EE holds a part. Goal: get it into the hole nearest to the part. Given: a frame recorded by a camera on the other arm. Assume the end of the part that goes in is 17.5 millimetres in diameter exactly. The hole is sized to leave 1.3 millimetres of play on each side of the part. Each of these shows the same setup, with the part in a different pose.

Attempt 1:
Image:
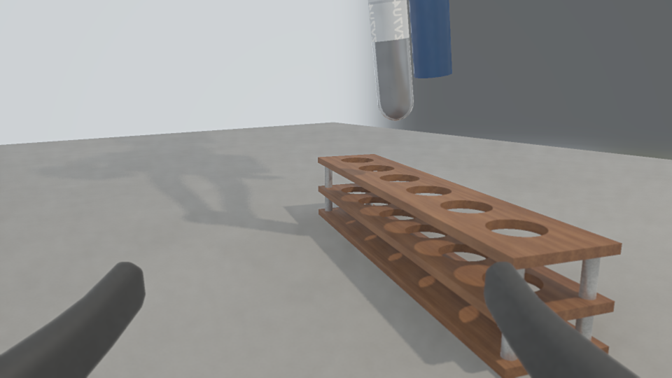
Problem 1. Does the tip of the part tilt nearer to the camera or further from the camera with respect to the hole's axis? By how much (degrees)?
7° further
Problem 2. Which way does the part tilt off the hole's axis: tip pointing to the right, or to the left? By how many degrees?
6° right
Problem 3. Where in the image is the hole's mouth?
(399, 178)
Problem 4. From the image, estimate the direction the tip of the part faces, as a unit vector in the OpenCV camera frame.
[0.12, 0.94, 0.31]

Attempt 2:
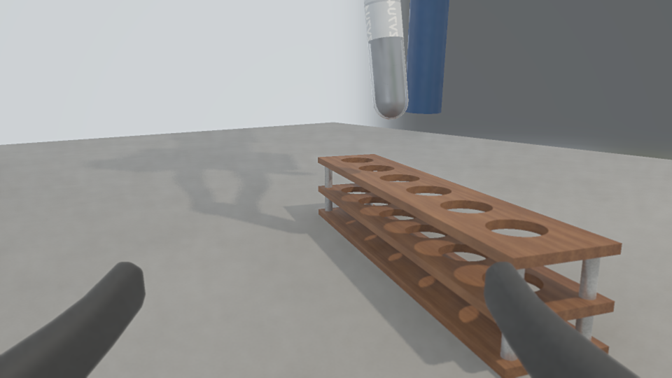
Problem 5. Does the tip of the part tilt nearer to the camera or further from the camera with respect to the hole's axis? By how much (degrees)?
6° nearer
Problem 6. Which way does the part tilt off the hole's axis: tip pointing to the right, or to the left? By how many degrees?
6° right
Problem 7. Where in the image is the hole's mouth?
(399, 178)
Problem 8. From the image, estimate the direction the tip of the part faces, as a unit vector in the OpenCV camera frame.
[0.10, 0.99, 0.10]
